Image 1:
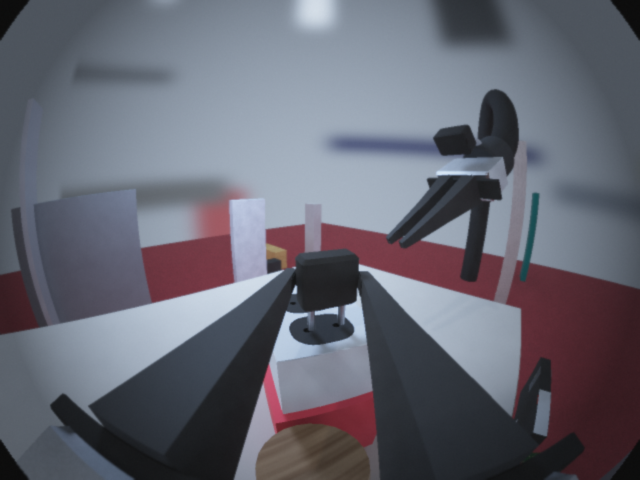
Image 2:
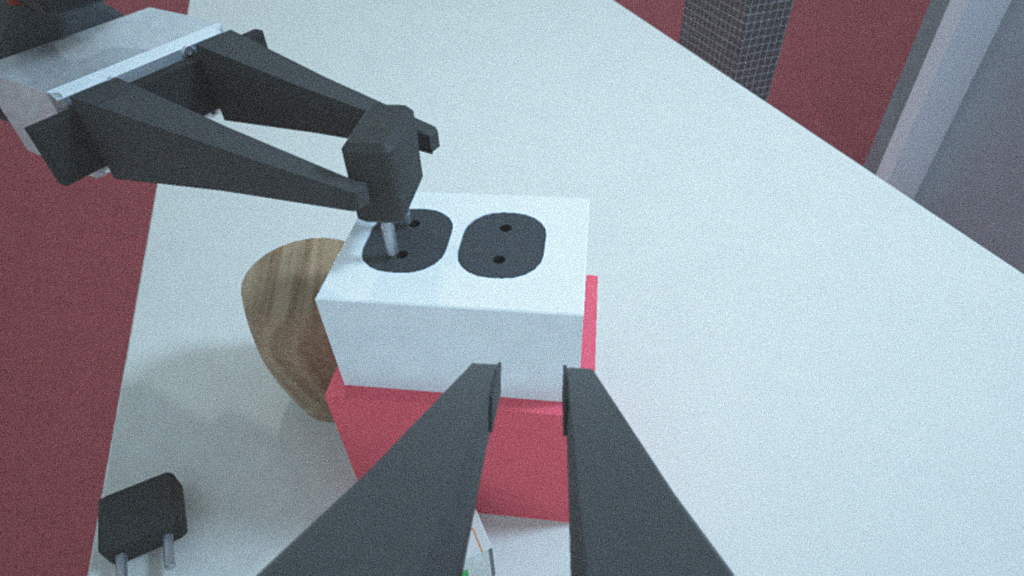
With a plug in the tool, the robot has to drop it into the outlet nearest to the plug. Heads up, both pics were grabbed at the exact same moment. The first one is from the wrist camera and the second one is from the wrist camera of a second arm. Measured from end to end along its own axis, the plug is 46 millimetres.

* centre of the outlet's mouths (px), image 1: [321, 327]
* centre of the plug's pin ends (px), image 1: [326, 326]
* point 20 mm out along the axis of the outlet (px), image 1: [322, 299]
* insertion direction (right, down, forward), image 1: [-0.02, 0.98, 0.22]
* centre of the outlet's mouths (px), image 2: [408, 238]
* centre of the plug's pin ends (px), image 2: [399, 237]
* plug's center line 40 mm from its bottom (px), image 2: [381, 140]
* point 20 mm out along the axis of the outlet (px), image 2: [399, 194]
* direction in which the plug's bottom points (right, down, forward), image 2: [0.03, 0.76, 0.65]
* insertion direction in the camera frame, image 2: [0.03, 0.74, 0.67]
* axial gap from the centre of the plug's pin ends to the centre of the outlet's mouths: 2 mm
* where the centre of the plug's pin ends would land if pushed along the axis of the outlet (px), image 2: [400, 241]
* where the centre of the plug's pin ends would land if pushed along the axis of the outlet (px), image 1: [326, 329]
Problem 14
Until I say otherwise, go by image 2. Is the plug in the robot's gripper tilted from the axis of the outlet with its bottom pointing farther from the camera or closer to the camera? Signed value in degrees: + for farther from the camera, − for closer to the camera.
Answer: -1
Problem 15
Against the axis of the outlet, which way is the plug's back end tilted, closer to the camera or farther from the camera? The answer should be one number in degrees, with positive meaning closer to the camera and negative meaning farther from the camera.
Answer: -1
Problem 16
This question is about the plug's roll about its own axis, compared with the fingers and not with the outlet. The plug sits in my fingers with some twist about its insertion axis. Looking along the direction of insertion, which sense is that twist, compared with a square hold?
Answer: Counterclockwise
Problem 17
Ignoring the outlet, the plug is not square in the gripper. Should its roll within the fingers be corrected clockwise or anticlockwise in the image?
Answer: Clockwise
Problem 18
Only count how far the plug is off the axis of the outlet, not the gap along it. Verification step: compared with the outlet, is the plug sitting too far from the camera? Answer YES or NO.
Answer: NO
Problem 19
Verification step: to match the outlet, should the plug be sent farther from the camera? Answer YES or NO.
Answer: YES
